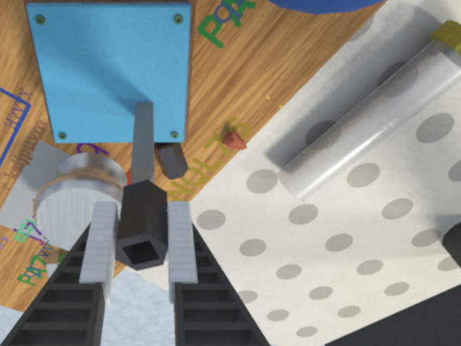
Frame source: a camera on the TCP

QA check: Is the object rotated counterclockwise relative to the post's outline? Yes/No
Yes
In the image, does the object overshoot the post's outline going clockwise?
No.
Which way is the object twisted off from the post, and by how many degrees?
Counterclockwise, 20°
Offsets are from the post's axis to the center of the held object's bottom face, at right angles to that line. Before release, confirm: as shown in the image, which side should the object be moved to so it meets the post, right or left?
Left
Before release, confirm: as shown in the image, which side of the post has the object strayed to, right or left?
Right
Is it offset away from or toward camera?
Away
